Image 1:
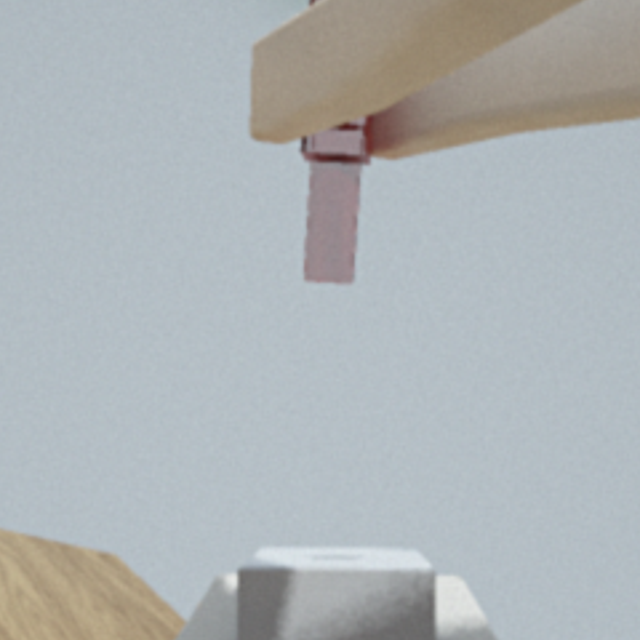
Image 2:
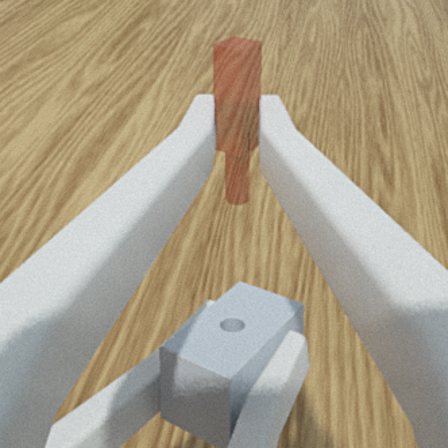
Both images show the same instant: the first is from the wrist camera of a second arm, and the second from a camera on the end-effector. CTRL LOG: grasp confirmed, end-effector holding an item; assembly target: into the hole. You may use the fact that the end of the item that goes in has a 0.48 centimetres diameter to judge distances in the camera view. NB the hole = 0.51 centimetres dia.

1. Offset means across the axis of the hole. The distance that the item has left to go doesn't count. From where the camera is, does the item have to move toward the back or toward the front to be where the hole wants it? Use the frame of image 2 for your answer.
front

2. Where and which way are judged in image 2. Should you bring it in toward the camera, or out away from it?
In toward the camera

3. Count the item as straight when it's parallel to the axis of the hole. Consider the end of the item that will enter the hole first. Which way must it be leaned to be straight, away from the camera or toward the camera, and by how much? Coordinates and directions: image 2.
Toward the camera, 7°

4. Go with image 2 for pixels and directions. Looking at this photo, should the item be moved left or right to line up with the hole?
It should be moved left.

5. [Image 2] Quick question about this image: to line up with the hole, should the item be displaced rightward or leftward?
It should be displaced leftward.

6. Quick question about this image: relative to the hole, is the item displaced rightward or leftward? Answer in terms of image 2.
It's displaced rightward.
